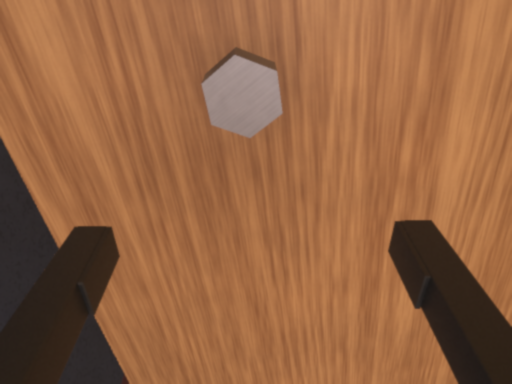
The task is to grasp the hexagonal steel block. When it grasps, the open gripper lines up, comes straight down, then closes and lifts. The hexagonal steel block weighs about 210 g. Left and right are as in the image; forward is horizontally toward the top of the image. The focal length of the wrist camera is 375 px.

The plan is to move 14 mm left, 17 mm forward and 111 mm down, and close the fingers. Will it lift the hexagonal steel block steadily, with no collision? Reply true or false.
false

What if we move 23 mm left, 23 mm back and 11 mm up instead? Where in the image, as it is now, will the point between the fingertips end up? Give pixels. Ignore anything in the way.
[175, 328]

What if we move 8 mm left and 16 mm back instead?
[228, 280]

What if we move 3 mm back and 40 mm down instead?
[252, 177]

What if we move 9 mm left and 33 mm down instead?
[227, 180]

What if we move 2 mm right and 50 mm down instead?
[256, 157]

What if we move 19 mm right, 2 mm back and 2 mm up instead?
[322, 249]
